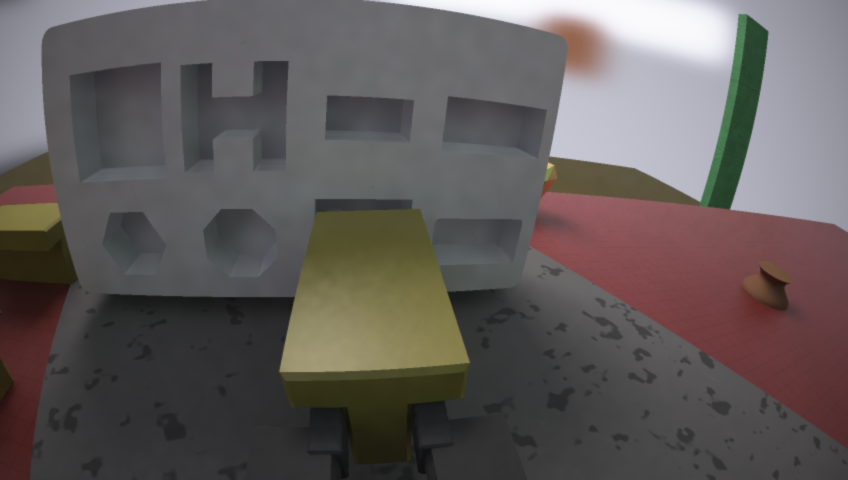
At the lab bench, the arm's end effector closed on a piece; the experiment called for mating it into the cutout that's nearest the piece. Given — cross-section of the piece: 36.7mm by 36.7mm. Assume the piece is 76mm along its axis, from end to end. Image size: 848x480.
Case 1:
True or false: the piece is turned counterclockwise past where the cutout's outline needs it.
True
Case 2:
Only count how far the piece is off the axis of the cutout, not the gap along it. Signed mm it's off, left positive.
-2.0 mm
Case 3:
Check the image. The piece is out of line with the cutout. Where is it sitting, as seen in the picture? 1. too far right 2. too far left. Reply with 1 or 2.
1
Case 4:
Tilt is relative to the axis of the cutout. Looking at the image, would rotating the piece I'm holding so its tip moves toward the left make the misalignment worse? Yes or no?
No
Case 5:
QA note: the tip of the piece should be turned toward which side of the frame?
Left
